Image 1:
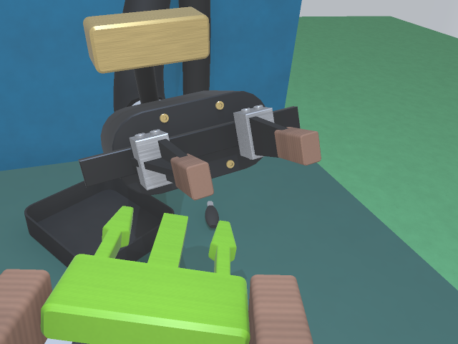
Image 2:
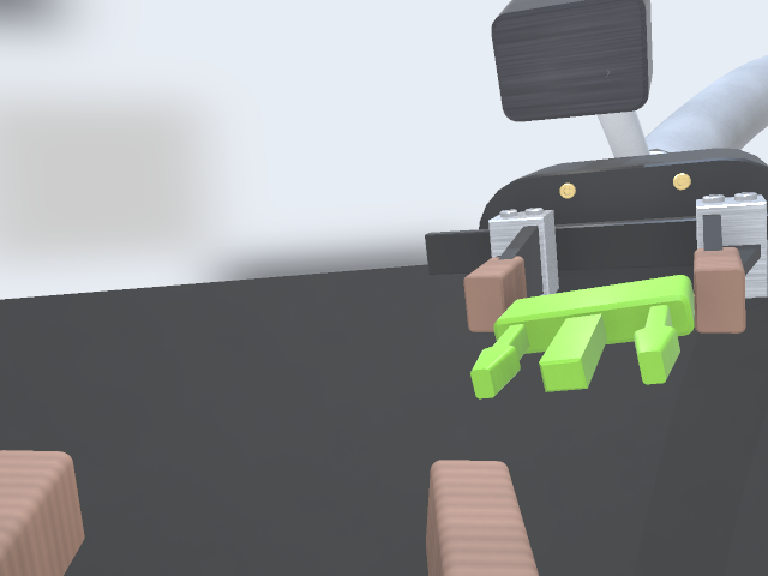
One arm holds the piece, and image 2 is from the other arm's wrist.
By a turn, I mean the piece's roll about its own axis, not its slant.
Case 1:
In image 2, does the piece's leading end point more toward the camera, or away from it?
toward
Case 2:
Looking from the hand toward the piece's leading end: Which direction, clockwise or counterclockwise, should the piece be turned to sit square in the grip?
counterclockwise
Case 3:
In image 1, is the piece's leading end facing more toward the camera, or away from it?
away
